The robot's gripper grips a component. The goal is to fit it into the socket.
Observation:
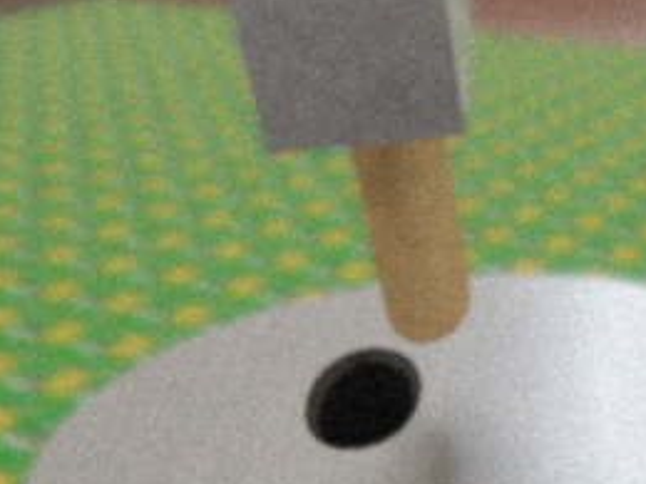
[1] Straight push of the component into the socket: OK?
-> No. Tilt the component's rear end 3° right, pivoting on its leading end. Shift the component 4.7 mm left. Then guide it straight in.

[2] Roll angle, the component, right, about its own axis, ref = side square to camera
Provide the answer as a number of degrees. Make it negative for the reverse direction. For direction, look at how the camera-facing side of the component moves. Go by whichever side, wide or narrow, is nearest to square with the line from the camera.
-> -6

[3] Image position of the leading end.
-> (429, 304)

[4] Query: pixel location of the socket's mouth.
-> (364, 395)

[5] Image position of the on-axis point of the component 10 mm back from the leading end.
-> (396, 132)

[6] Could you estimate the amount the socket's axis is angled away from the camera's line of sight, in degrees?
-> 64

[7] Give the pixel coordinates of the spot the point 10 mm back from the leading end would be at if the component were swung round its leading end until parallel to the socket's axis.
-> (405, 131)

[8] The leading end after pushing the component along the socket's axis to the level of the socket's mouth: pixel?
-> (441, 385)

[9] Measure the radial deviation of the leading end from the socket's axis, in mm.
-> 4.7
